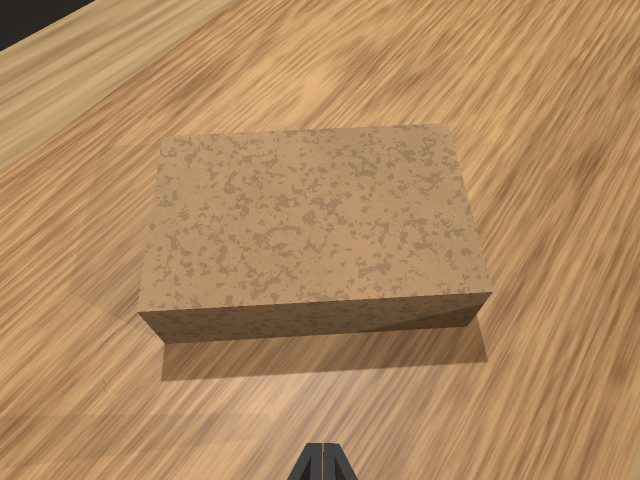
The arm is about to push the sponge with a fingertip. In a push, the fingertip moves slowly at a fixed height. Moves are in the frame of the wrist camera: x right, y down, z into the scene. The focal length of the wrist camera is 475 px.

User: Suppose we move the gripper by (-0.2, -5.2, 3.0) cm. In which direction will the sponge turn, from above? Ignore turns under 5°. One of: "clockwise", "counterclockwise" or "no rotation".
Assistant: no rotation
